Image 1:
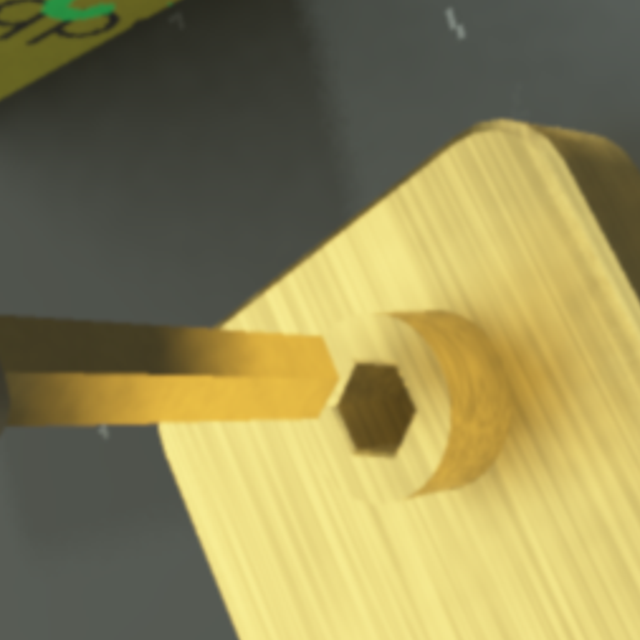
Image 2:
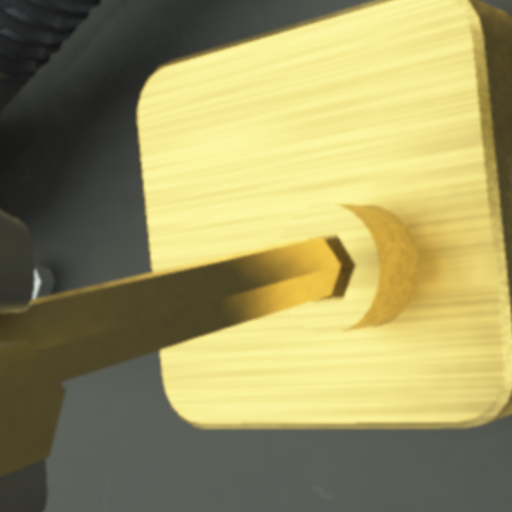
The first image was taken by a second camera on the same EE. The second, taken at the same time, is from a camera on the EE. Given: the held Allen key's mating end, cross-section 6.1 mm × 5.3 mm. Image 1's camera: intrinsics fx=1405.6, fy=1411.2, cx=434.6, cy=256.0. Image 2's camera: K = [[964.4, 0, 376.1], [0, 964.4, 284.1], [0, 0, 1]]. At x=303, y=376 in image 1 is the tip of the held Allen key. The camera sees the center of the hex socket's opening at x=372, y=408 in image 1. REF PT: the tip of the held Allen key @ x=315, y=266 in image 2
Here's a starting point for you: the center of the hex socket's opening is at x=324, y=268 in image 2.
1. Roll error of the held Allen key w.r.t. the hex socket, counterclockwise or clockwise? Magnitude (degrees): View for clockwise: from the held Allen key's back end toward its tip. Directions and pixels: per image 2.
clockwise, 2 degrees
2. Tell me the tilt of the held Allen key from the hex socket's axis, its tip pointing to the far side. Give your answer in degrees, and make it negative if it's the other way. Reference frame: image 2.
1
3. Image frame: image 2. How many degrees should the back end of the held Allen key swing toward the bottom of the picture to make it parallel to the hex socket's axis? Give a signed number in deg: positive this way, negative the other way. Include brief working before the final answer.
Tip at x=315, y=266
30 mm back along its center line: x=52, y=338
If it were straight, that would be at x=39, y=282
The difference has a component of 56.6 px toward the bottom of the picture
At about 15.35 px/mm, that's 56.6 / 15.35 = 3.7 mm
Its back end leans asin(3.7 / 30) = 7° that way, so its tip points toward the top of the picture
Final answer: -7
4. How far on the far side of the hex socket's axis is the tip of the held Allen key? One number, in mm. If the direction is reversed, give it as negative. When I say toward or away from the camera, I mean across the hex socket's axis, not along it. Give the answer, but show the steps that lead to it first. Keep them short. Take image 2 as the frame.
Image 2: tip at x=315, y=266, hex socket at x=324, y=268
Image 1: tip at x=303, y=376, hex socket at x=372, y=408
Let g be the gap along the axis, d the offset away from image 2's camera, and s the offset downward in image 2
s ≈ -0.2 mm
In image 2 it looks 0.8 mm out along the axis: 0.59 g + 0.81 d = 0.8
In image 1 it looks 4.1 mm out along the axis: 0.62 g - 0.26 d - 0.74 s = 4.1
Solving: g = 5.2 mm, d = -2.8 mm
Final answer: -2.8
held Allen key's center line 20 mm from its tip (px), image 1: x=83, y=371
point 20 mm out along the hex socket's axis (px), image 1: x=149, y=437
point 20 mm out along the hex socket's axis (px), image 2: x=176, y=277
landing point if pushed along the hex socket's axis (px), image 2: x=348, y=264
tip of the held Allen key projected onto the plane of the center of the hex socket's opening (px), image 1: x=354, y=371
